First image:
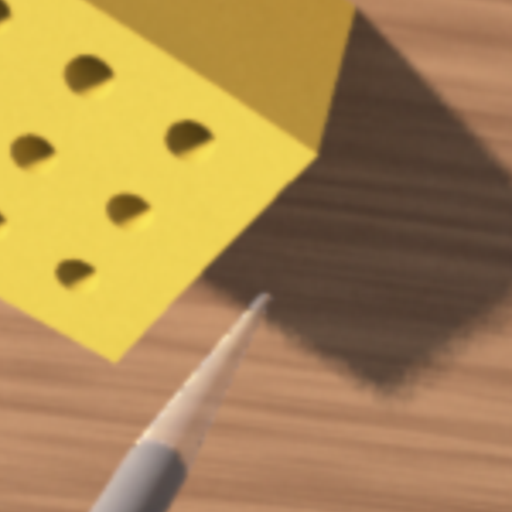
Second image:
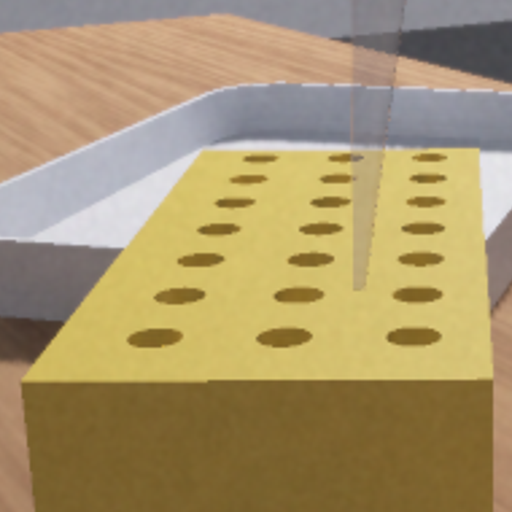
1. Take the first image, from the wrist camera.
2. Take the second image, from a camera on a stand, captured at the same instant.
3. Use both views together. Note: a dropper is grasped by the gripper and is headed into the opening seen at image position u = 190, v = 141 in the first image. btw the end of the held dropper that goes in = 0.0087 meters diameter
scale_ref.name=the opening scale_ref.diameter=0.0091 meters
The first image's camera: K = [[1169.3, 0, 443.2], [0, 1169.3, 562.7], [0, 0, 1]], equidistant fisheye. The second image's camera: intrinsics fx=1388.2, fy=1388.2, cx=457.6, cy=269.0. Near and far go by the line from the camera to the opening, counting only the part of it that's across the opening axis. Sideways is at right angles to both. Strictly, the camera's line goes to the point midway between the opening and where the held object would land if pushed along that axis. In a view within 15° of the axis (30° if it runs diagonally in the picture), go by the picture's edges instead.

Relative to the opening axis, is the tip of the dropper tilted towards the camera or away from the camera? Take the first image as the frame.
away
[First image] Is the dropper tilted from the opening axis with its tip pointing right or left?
right
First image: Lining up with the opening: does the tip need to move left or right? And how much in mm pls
20.6 mm left
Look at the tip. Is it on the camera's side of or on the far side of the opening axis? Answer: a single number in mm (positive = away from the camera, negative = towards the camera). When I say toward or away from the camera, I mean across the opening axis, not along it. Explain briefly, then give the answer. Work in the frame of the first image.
The first image: tip at (266, 297), opening at (190, 141)
The second image: tip at (359, 289), opening at (414, 336)
Let g be the gap along the axis, d the offset away from the first image's camera, and s the offset to the right in the first image
s ≈ 20.6 mm
In the first image it looks 20.6 mm out along the axis: 0.61 g + 0.79 d - 0.07 s = 20.6
In the second image it looks 6.8 mm out along the axis: 0.94 g - 0.11 d - 0.33 s = 6.8
Solving: g = 16.3 mm, d = 15.3 mm
Answer: +15.3
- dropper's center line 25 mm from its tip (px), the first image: (215, 375)
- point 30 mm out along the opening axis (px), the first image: (147, 253)
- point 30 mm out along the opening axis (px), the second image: (411, 154)
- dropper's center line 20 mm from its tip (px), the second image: (368, 147)
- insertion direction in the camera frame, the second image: [0.01, 0.95, 0.31]
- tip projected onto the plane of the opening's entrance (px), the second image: (362, 396)
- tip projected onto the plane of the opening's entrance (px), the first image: (281, 236)
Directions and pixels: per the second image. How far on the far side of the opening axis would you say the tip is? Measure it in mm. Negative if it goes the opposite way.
-24.1
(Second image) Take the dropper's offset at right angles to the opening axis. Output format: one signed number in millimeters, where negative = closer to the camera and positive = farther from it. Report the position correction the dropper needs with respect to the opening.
24.1
